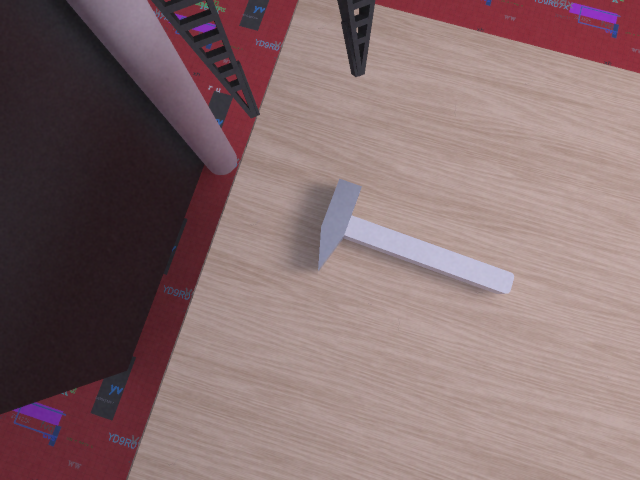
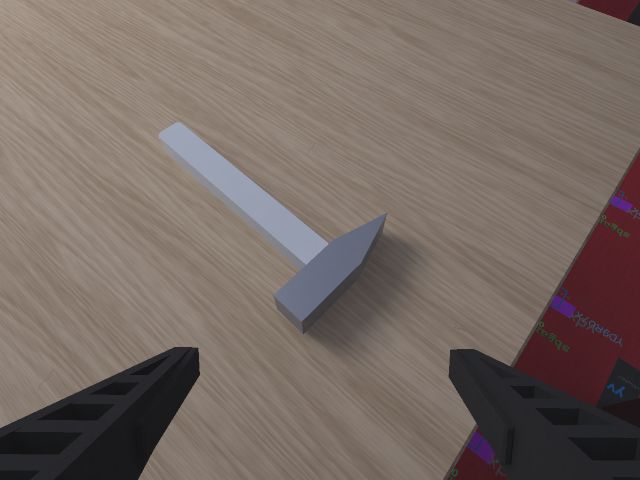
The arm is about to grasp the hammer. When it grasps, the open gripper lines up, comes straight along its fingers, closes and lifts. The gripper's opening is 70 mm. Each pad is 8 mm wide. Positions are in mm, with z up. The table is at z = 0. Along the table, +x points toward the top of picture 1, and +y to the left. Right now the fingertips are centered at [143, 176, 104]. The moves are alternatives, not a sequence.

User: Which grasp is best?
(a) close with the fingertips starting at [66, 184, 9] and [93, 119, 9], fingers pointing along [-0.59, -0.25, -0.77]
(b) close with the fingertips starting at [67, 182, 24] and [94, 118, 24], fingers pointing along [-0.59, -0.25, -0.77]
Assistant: (a)
